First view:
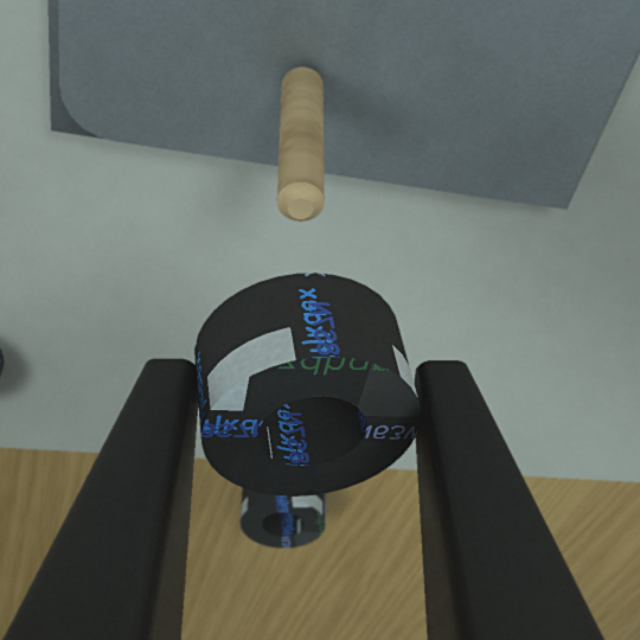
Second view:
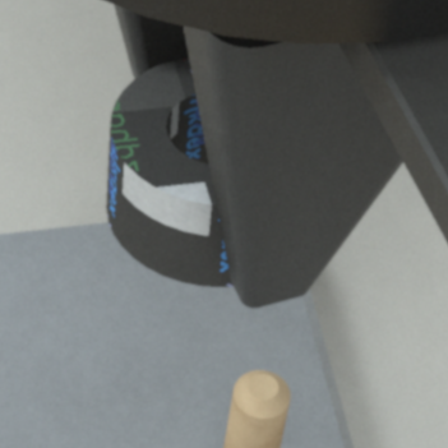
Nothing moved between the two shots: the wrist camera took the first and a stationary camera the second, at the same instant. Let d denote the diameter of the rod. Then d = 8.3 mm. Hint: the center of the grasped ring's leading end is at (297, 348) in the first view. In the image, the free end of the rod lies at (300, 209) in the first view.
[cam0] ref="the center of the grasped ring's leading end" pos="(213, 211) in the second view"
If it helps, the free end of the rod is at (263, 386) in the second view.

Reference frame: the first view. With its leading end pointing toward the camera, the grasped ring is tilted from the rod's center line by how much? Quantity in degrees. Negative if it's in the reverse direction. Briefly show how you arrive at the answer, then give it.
If it were straight, the grasped ring would be seen about 45° from end-on
It's seen about 47° from end-on
Its tail end leans 47 - 45 = 2° away from the camera, so its leading end points toward the camera
So: 2
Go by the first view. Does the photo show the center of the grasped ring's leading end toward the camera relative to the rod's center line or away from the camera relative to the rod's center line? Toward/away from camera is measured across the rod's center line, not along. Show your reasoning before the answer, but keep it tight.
The first view: leading end at (297, 348), rod at (300, 209)
The second view: leading end at (213, 211), rod at (263, 386)
Let g be the gap along the axis, d the offset away from the first view's camera, and s the offset to the right in the first view
s ≈ -0.2 mm
In the first view it looks 18.0 mm out along the axis: 0.6 g + 0.8 d = 18.0
In the second view it looks -10.3 mm across the axis (right is positive): 0.86 d - 0.51 s = -10.3
Solving: g = 46.1 mm, d = -12.1 mm
So: Toward
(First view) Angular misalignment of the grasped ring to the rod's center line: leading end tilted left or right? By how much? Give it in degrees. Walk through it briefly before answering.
Leading end at (297, 348)
10 mm back along its center line: (307, 406)
If it were straight, that would be at (296, 405)
The difference has a component of 11.0 px right
At about 8.0 px/mm, that's 11.0 / 8.0 = 1.4 mm
Its tail end leans asin(1.4 / 10) = 8° that way, so its leading end points left
So: Left, 8°
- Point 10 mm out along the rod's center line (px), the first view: (300, 246)
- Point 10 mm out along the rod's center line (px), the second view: (270, 347)
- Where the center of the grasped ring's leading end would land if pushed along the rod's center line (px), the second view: (185, 408)
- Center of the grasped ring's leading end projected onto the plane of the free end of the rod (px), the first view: (300, 148)
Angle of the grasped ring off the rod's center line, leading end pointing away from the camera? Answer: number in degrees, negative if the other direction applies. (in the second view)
-8
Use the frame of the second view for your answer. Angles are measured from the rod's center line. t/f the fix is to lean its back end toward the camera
true
